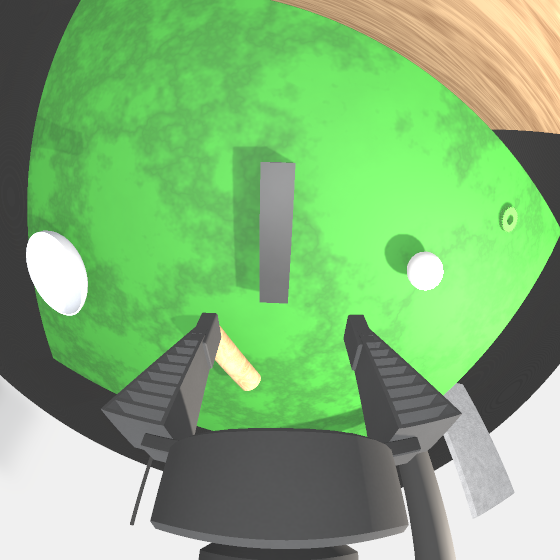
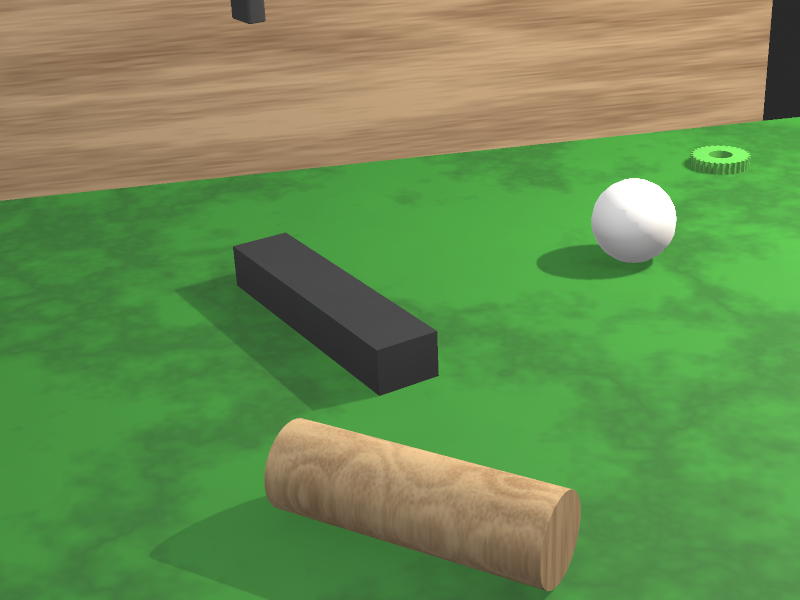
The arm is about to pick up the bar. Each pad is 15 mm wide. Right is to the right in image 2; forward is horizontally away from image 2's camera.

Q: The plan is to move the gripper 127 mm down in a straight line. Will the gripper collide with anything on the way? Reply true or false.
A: false
